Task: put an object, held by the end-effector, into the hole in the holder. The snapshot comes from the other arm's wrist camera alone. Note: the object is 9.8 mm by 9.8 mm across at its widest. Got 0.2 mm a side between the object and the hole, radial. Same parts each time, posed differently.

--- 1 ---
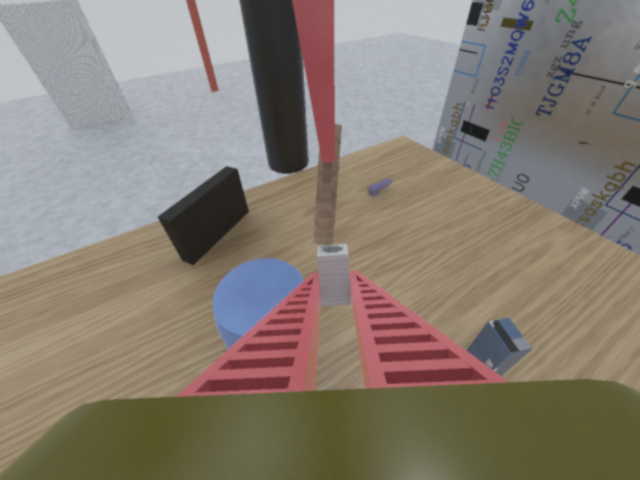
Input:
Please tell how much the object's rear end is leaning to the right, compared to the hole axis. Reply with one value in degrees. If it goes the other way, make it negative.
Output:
+8

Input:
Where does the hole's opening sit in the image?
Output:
x=332, y=249

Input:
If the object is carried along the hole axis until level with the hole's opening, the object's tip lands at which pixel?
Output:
x=323, y=245

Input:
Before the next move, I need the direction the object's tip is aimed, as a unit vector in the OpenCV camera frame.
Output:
[-0.06, 0.97, 0.25]

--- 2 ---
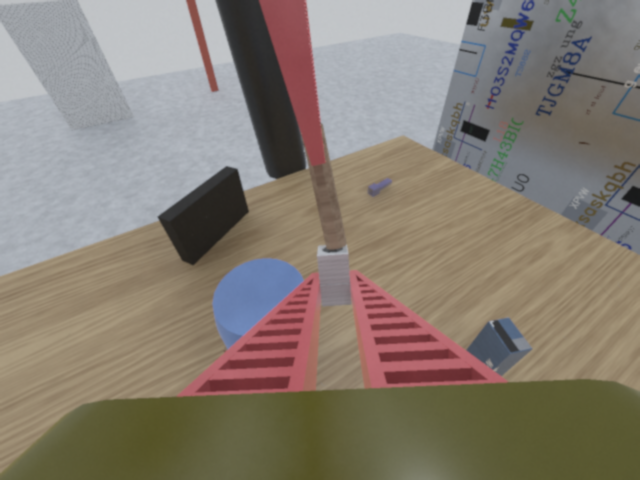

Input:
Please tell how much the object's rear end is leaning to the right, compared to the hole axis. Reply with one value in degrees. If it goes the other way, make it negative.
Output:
-7

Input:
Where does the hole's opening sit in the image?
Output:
x=332, y=249

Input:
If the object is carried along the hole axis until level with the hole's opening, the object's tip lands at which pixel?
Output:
x=336, y=248

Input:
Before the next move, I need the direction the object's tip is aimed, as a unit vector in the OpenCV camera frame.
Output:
[0.21, 0.94, 0.26]

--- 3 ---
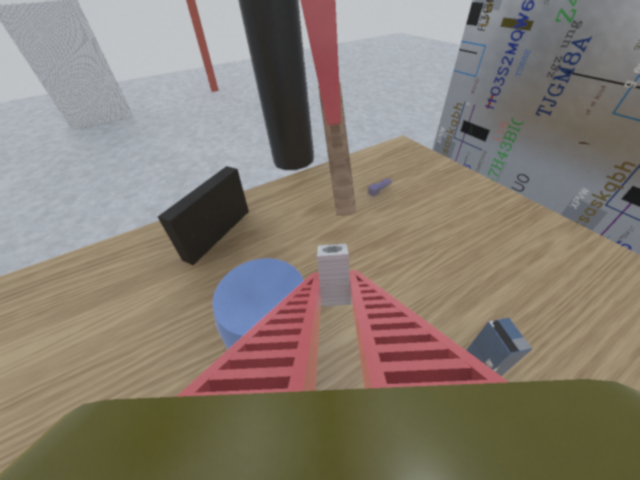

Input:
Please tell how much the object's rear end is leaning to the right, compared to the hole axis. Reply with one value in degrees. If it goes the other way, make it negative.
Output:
-4

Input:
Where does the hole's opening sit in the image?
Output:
x=332, y=249

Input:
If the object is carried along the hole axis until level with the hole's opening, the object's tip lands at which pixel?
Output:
x=348, y=247

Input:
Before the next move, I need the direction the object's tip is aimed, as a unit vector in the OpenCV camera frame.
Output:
[0.15, 0.96, 0.24]

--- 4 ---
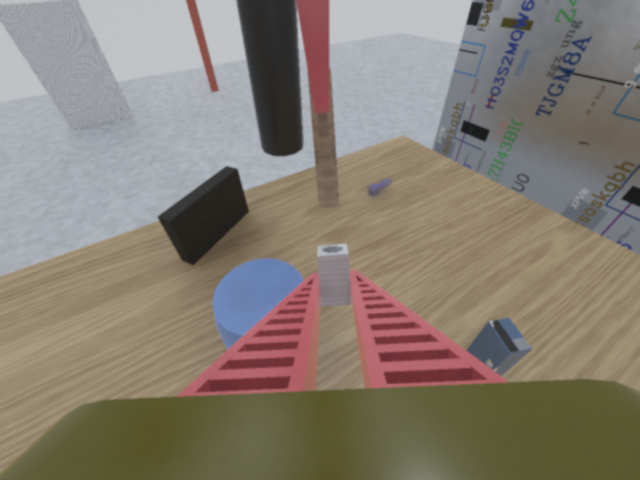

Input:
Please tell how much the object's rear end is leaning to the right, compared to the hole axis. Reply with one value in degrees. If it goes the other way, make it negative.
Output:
0

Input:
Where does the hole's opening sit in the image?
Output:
x=332, y=249

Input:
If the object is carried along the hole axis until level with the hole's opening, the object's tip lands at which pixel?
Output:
x=332, y=249

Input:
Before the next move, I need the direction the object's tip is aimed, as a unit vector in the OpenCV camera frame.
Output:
[0.08, 0.95, 0.29]

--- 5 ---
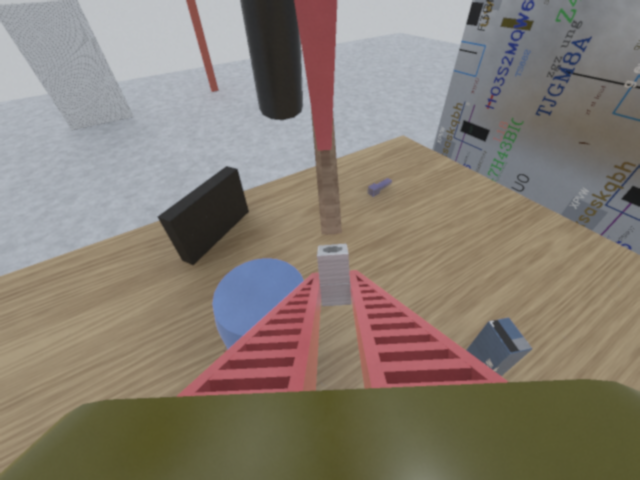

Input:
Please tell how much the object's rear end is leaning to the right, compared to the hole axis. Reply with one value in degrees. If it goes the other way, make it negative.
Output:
0

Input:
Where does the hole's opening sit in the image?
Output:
x=332, y=249

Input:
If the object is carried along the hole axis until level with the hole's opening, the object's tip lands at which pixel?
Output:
x=333, y=250

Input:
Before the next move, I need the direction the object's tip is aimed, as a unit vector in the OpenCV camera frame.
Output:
[0.09, 0.98, 0.18]

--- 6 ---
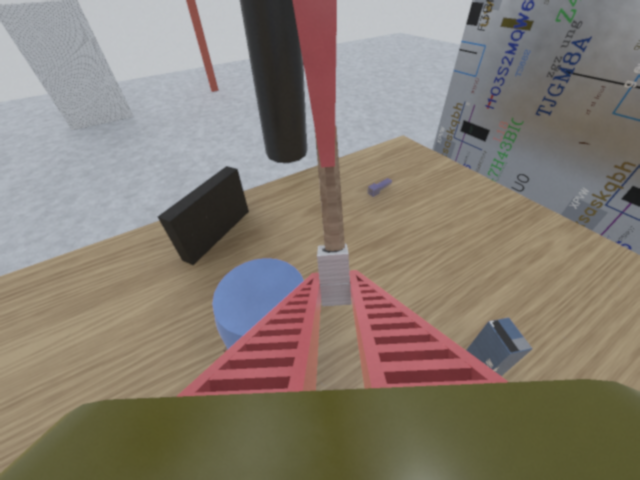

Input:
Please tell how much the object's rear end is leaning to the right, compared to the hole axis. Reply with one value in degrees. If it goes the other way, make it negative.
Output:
0

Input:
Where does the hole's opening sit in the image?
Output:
x=332, y=249

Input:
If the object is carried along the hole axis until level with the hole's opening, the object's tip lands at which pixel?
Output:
x=334, y=248

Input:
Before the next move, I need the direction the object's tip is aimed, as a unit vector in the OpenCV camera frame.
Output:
[0.09, 0.96, 0.25]

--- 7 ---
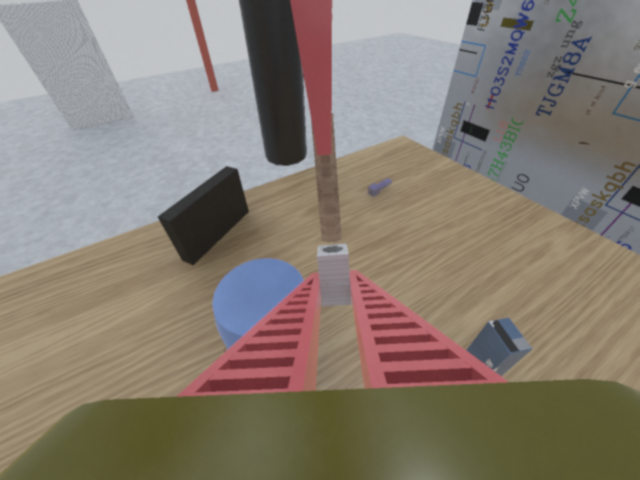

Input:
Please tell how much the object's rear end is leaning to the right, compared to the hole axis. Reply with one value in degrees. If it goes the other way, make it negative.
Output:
0

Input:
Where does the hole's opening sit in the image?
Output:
x=332, y=249

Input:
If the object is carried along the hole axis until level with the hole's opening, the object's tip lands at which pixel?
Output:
x=332, y=249

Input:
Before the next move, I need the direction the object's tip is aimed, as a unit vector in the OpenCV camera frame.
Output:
[0.09, 0.95, 0.29]

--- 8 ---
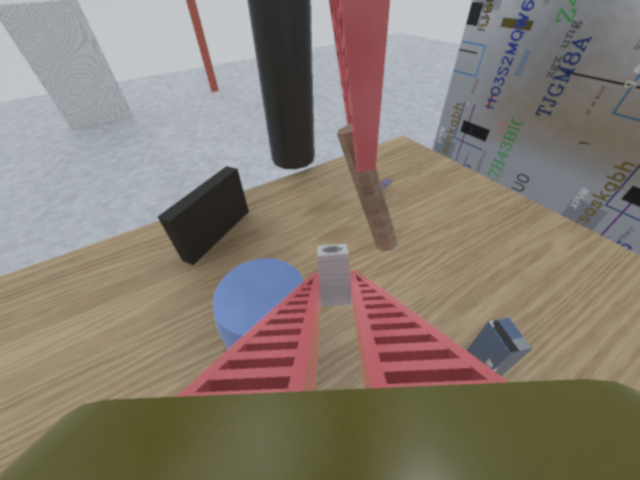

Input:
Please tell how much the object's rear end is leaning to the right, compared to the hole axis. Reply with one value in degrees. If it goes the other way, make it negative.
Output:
-15

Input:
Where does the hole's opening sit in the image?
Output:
x=332, y=249

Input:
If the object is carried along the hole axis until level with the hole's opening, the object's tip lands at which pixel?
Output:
x=387, y=248

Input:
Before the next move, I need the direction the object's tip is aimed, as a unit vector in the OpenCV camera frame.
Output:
[0.37, 0.75, 0.55]
